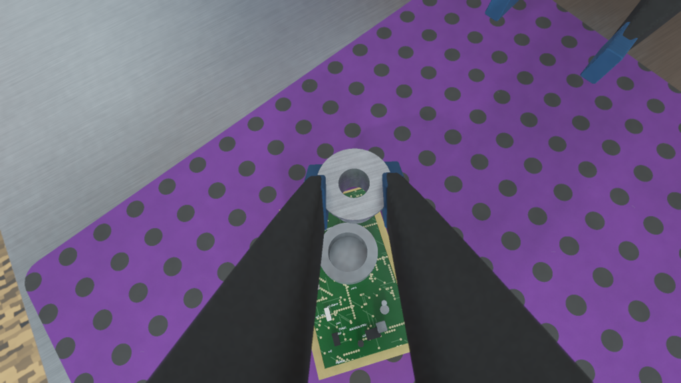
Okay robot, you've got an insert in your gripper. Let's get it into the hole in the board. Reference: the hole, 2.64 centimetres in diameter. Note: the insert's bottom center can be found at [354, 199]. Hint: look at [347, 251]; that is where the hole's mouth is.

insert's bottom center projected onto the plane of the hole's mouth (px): [354, 230]
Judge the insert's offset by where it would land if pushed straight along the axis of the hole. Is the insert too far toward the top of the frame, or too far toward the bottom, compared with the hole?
Too far toward the top
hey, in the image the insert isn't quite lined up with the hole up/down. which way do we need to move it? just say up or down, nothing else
down
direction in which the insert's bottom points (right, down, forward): [0.05, 0.33, 0.94]
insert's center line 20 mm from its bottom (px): [354, 186]
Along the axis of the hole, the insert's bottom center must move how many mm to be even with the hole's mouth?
Hard to tell when looking along the axis: roughly 56 to 81 mm. A look from the side would settle it.
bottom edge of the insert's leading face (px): [354, 223]
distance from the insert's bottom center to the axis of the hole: 15 mm
